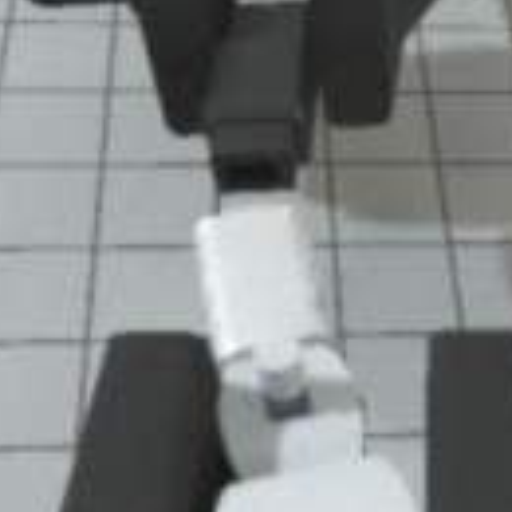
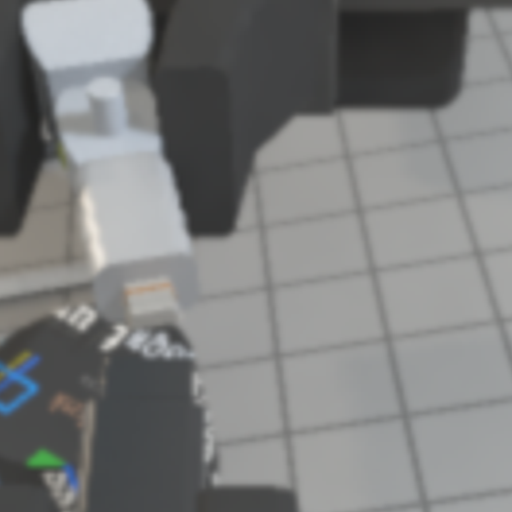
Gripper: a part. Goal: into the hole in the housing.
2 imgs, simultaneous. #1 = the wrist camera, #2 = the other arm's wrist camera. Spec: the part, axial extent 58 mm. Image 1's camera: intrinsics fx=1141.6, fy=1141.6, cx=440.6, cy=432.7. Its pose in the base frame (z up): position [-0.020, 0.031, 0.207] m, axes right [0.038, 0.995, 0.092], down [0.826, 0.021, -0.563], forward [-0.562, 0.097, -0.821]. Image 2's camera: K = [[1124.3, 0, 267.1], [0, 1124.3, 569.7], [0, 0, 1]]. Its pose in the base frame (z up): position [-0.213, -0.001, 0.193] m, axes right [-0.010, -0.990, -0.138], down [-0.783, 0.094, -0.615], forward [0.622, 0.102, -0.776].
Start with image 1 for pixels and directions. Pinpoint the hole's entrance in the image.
[252, 172]
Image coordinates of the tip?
[246, 213]
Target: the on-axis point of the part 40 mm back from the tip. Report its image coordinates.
[307, 494]
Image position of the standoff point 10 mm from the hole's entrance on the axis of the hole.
[244, 226]
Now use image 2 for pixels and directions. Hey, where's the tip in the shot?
[154, 318]
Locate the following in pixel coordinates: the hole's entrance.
[150, 373]
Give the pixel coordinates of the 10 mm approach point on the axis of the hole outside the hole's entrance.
[155, 305]
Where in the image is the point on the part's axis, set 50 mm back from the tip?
[93, 66]
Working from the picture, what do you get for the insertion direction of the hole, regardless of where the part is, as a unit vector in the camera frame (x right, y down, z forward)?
[0.00, 0.86, -0.51]
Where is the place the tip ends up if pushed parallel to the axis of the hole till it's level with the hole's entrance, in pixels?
[150, 372]
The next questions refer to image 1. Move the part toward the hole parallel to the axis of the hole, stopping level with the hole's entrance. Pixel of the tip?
[252, 172]
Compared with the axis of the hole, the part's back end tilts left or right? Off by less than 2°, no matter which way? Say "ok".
right
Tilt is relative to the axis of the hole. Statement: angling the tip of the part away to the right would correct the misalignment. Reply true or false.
true
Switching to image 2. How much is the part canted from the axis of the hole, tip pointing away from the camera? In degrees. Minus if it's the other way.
-5
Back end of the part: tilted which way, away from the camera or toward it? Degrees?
Away from the camera, 5°
